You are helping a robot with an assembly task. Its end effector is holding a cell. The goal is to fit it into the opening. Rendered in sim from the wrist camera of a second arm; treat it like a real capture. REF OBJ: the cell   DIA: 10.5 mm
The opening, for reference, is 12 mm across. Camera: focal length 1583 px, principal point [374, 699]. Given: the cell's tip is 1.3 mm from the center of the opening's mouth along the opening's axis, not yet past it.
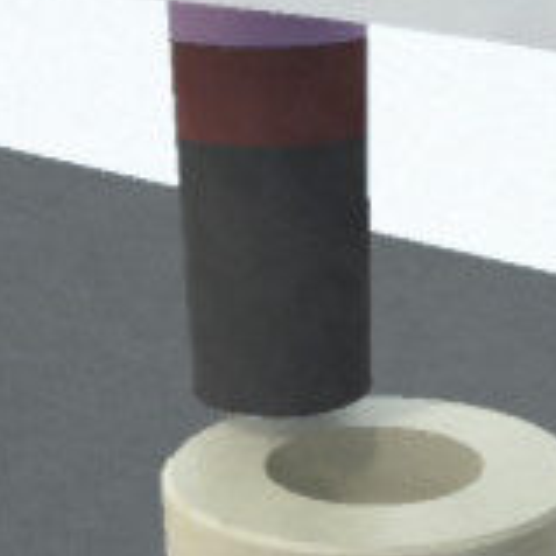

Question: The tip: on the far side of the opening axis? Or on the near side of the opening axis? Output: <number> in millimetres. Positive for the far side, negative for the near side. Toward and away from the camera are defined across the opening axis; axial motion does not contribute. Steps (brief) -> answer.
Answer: Tip at [282, 392], opening at [374, 463]
Gap along the axis ≈ 1.3 mm
Pushed straight in, it lands at [282, 414]
Its miss has a component of 50.3 px to the far side
Scale that way ≈ 6.14 px/mm
Offset = 50.3 / 6.14 = 8.2 mm
Final answer: 8.2
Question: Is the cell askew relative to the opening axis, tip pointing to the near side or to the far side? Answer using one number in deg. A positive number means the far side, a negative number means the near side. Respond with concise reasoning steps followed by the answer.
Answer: If it were straight, the cell would be seen about 72° from end-on
It's seen about 72° from end-on
Its tail end leans 72 - 72 = 0°
Final answer: 0
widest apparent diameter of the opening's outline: 219 px
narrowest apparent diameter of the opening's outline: 79 px
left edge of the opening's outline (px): [264, 464]
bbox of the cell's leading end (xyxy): [195, 367, 367, 420]
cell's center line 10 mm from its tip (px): [275, 217]
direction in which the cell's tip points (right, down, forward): [0.01, 0.88, 0.48]
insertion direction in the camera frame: [0.00, 0.87, 0.49]
